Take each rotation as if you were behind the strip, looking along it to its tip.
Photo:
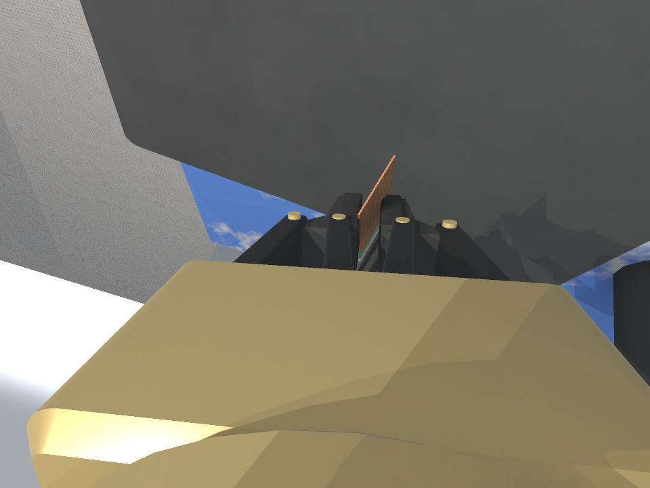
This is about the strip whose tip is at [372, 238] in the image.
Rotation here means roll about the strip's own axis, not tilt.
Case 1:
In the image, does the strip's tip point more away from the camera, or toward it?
Away
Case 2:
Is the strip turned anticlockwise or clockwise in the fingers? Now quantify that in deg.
25.7° clockwise
